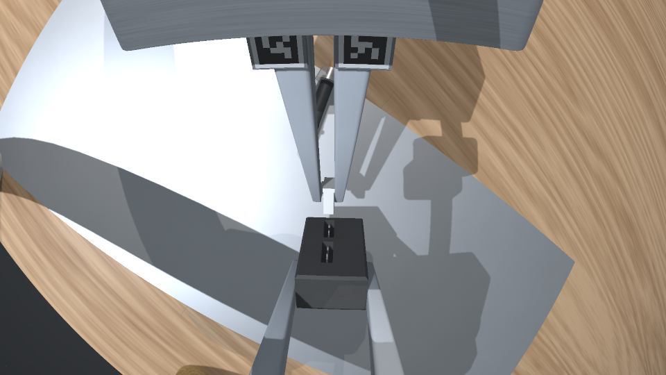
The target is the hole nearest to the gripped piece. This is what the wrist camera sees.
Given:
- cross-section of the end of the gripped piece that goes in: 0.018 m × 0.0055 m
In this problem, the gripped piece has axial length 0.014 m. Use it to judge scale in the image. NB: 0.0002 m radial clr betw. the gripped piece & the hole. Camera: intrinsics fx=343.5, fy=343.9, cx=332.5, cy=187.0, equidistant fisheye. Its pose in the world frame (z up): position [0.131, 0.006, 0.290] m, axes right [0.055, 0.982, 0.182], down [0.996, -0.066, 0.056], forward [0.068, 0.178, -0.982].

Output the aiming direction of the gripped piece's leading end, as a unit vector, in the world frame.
[0.97, -0.02, -0.26]
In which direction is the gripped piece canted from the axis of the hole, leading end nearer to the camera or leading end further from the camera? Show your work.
If it were straight, the gripped piece would be seen about 62° from end-on
It's seen about 68° from end-on
Its rear end leans 68 - 62 = 6° further from the camera, so its leading end points nearer to the camera
Answer: nearer
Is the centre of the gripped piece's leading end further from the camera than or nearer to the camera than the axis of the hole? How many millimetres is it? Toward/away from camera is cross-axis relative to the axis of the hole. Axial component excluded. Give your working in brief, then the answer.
Leading end at (329, 208), hole at (328, 228)
Gap along the axis ≈ 12.7 mm
Pushed straight in, it lands at (328, 228)
Its miss has a component of 0.0 px nearer to the camera
Scale that way ≈ 0.94 px/mm
Offset = 0.0 / 0.94 = 0.0 mm
Answer: 0.0 mm
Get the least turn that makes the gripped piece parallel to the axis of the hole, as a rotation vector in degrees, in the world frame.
[0, 6, 1]
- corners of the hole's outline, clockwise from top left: (324, 220), (334, 220), (333, 237), (322, 237)
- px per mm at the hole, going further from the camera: 0.9
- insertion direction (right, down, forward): [-0.01, 0.91, 0.41]
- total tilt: 6°
